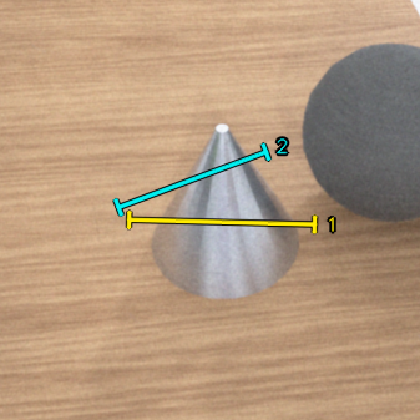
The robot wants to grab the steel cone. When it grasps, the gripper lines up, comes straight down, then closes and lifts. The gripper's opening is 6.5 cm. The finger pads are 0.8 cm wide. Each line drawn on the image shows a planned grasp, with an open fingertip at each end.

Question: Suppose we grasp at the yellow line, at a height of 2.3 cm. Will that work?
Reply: No.
